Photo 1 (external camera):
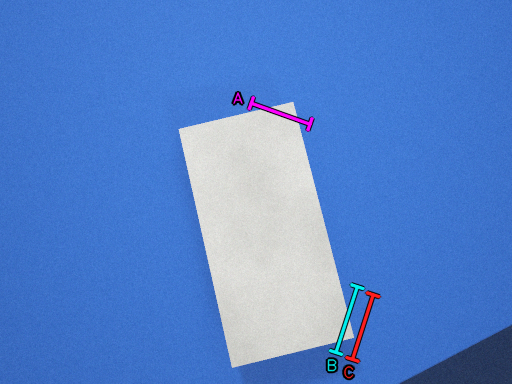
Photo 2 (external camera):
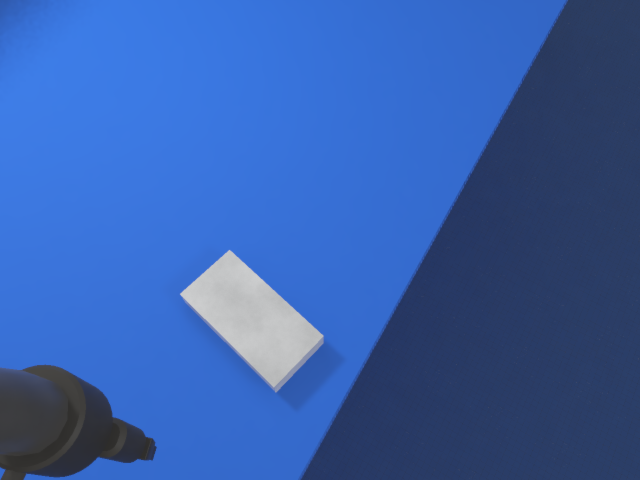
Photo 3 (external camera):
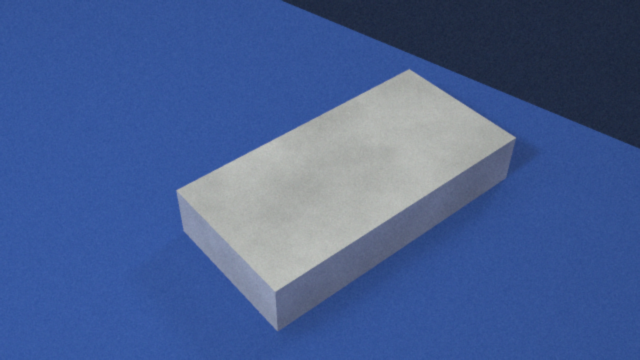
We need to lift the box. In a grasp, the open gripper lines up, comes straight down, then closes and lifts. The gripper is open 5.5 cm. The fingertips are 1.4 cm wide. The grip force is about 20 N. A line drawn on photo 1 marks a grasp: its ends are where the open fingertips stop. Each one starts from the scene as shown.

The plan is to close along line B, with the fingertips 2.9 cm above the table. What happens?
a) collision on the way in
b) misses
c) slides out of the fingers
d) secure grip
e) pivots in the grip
c

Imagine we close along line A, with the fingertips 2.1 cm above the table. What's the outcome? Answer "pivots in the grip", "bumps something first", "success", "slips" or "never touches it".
slips
